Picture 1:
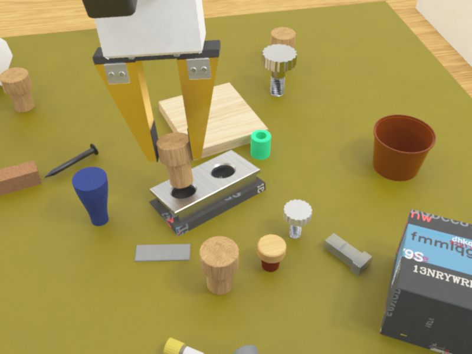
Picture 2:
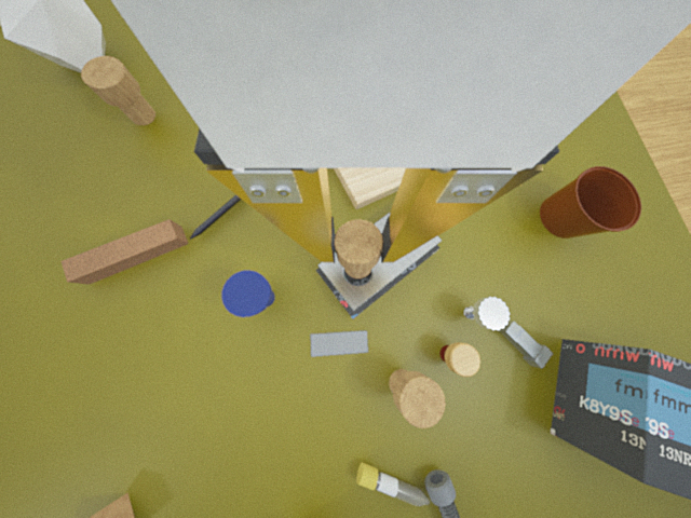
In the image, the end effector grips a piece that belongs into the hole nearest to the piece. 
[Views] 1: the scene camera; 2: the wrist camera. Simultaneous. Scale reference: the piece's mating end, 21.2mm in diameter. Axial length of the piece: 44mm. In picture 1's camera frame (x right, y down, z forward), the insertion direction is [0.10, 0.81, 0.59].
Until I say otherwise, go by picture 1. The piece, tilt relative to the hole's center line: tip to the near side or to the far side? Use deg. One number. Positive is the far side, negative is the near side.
-3
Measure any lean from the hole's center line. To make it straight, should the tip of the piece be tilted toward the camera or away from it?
The tip should be tilted 3° away from the camera.
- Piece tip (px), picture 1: (182, 183)
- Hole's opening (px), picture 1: (183, 190)
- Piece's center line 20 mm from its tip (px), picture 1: (178, 164)
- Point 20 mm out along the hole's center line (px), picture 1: (179, 172)
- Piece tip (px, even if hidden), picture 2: (358, 266)
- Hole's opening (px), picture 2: (357, 270)
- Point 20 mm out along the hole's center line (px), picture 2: (358, 262)
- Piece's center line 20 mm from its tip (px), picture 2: (358, 256)
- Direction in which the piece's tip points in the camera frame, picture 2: [0.04, 0.37, 0.93]
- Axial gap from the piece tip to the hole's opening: 7 mm
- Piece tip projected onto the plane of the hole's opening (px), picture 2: (357, 268)
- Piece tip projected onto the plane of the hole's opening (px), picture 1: (183, 189)
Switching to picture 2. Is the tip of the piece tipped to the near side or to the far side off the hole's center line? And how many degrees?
2° to the near side
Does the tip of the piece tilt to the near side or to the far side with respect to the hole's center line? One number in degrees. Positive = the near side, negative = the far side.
2
